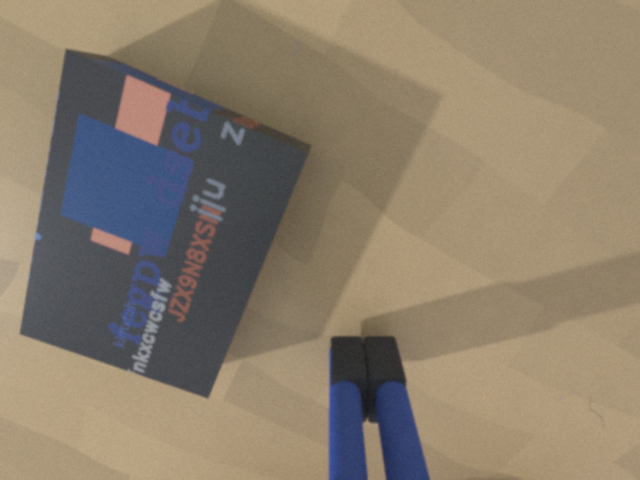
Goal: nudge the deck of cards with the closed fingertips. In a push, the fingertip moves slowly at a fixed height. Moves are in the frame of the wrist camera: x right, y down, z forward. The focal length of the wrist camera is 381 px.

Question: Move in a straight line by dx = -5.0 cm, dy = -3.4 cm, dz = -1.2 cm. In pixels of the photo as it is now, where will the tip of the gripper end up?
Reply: (205, 257)

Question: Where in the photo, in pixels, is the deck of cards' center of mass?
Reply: (161, 242)

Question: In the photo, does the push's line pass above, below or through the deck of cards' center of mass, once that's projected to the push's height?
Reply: Through it

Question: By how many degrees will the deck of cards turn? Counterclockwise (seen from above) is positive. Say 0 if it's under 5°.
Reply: 0
